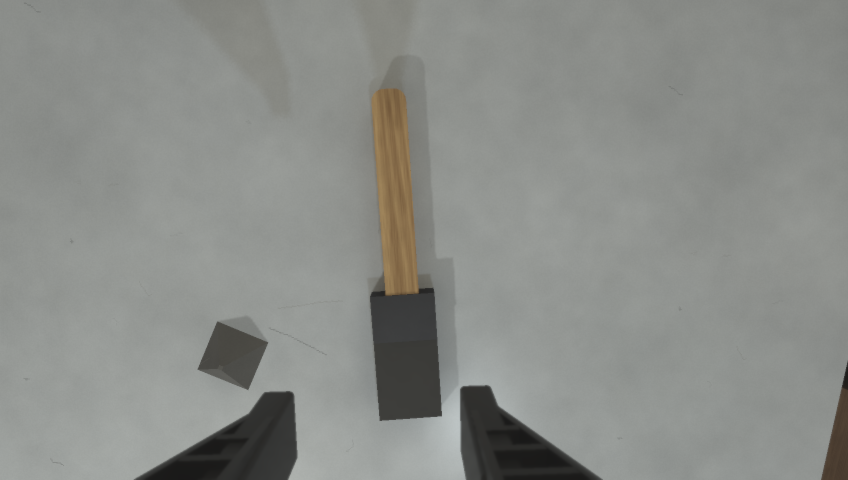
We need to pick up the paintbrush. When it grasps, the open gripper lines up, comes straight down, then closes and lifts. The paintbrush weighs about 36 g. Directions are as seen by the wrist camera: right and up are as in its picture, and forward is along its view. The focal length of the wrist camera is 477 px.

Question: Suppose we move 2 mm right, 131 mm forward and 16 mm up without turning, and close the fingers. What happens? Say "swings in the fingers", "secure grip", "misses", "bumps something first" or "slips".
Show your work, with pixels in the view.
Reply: Open fingertips: (366, 300) and (445, 298)
Their height above the table: 18 mm
Way in: clear.
Between the pads: nothing. They close 5 mm short of it.
Answer: misses

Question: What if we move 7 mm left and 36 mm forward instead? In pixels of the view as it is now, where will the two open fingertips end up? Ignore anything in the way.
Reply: (304, 383) and (431, 379)

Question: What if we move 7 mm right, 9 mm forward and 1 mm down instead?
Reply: (329, 414) and (481, 410)

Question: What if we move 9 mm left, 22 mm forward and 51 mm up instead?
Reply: (287, 227) and (426, 223)

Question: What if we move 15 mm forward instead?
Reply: (310, 404) and (456, 400)

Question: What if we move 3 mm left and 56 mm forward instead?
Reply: (327, 367) and (440, 364)

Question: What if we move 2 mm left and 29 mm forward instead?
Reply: (314, 390) and (447, 386)

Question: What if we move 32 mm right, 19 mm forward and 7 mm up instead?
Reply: (423, 376) and (564, 372)
